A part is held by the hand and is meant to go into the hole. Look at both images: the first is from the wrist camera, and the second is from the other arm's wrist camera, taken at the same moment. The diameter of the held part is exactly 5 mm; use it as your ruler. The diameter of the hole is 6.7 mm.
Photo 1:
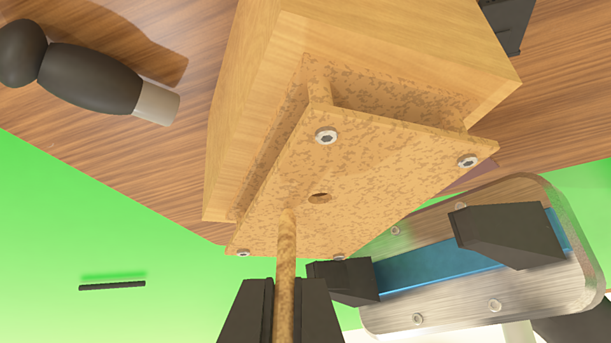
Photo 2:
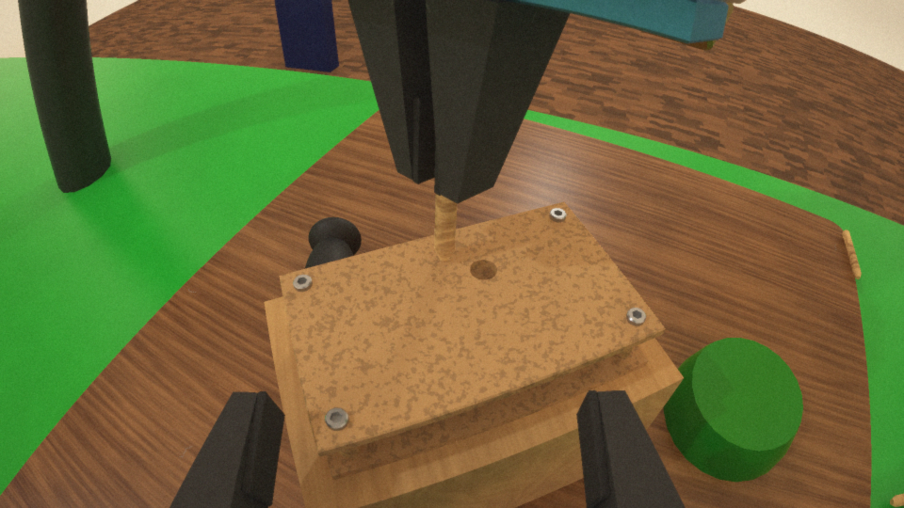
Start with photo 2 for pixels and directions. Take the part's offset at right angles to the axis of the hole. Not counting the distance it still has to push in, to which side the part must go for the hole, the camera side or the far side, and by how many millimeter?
To the camera side, 3.0 mm.
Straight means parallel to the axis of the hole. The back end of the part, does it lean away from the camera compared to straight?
Yes
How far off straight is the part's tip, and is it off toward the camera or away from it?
10°, toward the camera
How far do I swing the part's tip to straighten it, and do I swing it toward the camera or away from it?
10°, away from the camera
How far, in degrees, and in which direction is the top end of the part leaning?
2° to the right
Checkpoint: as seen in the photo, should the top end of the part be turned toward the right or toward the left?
left
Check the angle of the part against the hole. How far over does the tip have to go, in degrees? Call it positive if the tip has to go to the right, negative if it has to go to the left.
+2°
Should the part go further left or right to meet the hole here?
right
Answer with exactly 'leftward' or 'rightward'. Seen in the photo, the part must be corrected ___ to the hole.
rightward
